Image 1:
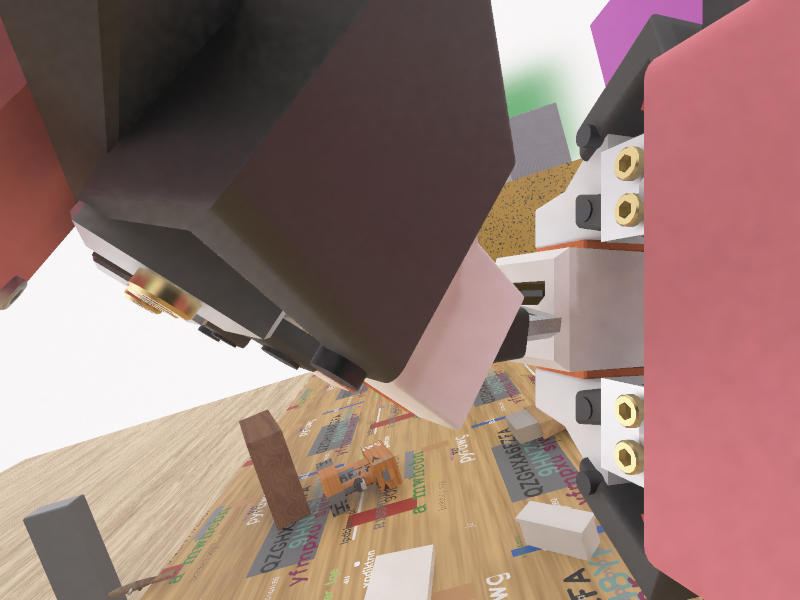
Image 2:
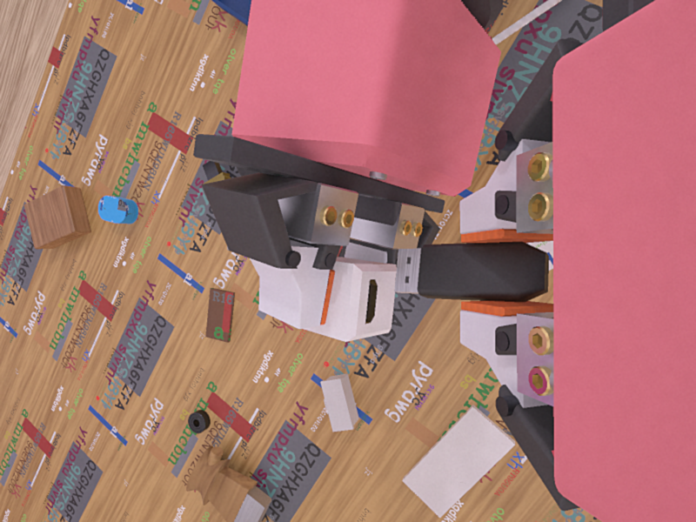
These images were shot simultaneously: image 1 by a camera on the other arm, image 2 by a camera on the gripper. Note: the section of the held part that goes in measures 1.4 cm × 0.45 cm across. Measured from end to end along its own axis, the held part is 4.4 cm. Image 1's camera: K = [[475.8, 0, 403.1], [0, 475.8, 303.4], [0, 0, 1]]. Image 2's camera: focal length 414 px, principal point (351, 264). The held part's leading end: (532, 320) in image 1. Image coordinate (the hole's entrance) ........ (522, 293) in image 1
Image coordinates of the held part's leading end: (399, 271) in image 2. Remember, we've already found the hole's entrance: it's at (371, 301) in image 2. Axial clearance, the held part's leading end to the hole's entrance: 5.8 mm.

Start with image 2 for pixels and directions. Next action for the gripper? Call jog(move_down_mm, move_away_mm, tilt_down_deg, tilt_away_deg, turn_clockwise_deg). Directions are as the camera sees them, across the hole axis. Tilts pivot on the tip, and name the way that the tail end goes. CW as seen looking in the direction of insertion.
jog(11.2, -4.0, 7, -3, -12)

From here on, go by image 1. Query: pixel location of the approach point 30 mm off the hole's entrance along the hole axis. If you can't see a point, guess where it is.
(397, 292)

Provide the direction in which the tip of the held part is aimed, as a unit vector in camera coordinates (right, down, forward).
[0.85, -0.07, 0.51]

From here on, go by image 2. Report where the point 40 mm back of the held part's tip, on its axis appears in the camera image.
(529, 272)

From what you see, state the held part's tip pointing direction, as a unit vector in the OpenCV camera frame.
[-0.83, 0.00, 0.56]

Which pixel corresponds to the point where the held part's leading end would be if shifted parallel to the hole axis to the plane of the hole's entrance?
(384, 269)

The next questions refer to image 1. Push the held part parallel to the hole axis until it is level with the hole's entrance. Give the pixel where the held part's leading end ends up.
(556, 319)
